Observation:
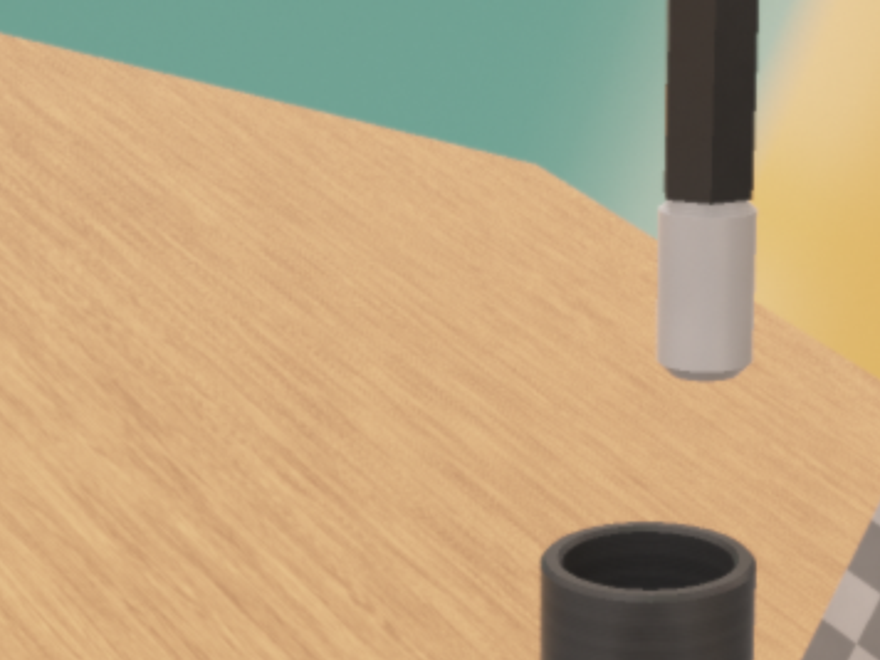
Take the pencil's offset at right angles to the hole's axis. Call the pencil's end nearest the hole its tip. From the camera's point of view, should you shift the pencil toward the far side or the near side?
The near side
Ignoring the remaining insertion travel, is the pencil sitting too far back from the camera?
Yes.
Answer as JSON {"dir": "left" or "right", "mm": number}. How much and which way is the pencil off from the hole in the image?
{"dir": "right", "mm": 4}
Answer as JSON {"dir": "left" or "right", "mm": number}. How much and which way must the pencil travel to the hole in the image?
{"dir": "left", "mm": 4}
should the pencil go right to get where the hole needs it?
no
